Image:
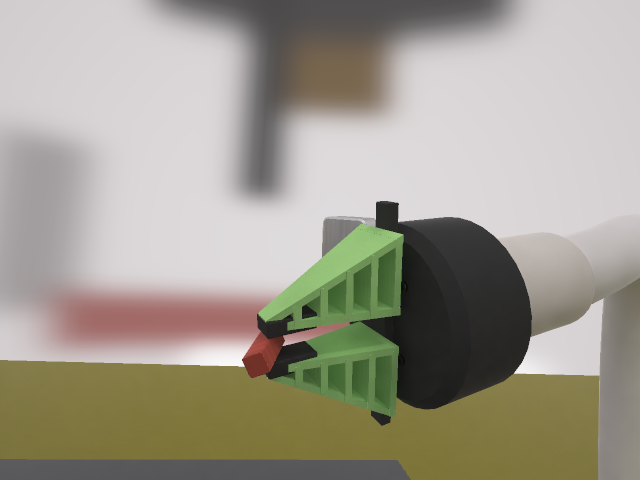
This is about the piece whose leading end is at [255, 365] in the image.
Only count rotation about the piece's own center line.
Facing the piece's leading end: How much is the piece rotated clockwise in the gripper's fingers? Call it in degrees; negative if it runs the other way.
-23

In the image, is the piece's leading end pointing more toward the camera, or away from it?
toward

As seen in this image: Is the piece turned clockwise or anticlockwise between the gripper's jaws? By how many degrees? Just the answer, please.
anticlockwise, 23°
